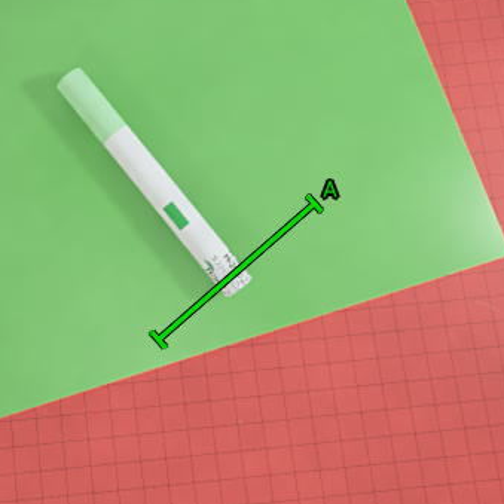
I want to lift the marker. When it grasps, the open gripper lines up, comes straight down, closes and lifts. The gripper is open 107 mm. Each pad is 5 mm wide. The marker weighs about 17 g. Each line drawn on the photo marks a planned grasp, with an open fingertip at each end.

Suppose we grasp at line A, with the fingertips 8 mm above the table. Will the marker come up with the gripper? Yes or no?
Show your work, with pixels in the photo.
Open fingertips: (158, 339) and (314, 203)
Way in: clear.
The fingers overlap it by 8 mm from their tips.
Width at the pads: 15 mm
Once gripped, the pads press on it about 5° from head-on.
Weight: about 17 g
Center of mass: (150, 179), 64 mm horizontally from the middle of where it's gripped
The pads can hold that.
Answer: Yes
